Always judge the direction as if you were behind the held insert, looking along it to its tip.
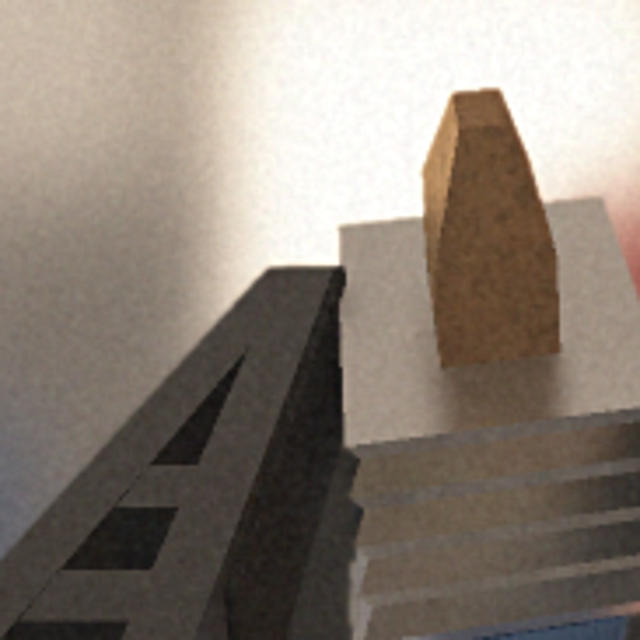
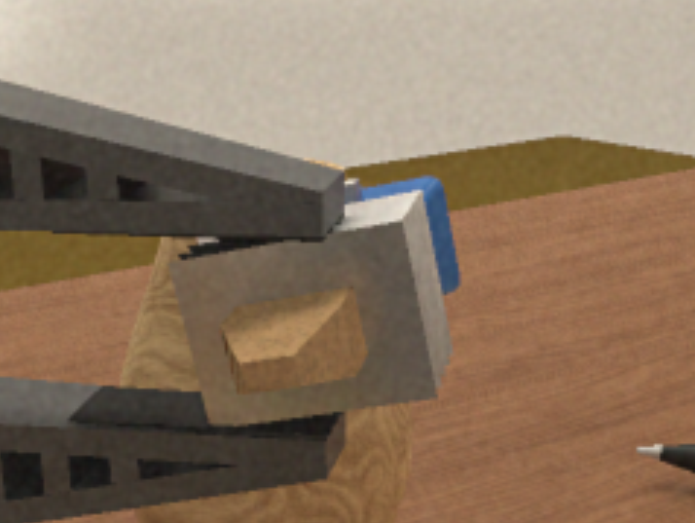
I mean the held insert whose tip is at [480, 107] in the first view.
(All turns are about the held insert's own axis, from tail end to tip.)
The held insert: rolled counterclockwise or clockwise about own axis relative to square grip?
clockwise

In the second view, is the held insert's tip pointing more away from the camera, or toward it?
toward
